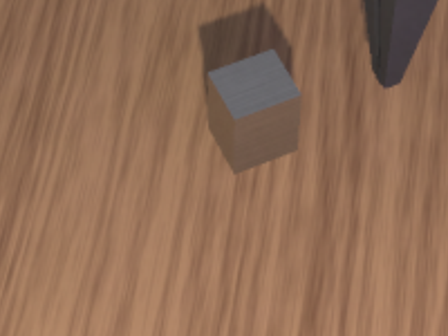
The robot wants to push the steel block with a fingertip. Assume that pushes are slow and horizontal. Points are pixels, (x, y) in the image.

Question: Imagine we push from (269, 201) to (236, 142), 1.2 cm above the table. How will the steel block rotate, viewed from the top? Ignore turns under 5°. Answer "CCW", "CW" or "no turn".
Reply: CW

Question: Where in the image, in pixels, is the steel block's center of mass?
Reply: (253, 112)

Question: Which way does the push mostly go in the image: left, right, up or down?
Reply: up
